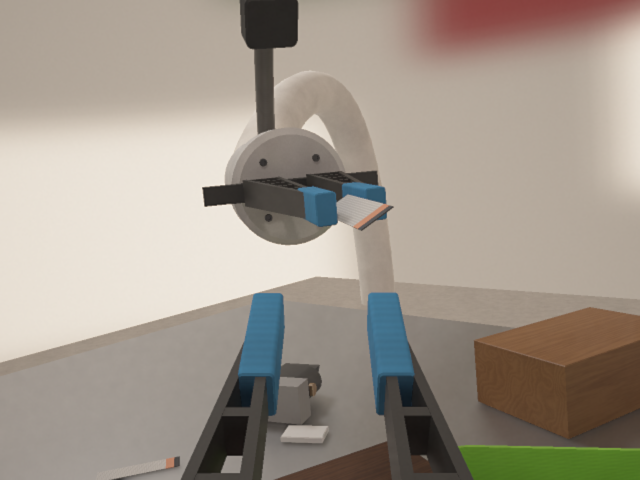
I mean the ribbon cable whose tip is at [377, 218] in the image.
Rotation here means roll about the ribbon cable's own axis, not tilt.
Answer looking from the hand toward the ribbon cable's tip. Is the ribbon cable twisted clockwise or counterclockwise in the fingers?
clockwise
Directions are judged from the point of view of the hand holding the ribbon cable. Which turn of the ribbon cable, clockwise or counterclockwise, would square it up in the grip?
counterclockwise
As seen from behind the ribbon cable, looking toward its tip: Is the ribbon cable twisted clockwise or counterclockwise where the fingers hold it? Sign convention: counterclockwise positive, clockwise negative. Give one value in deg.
-30
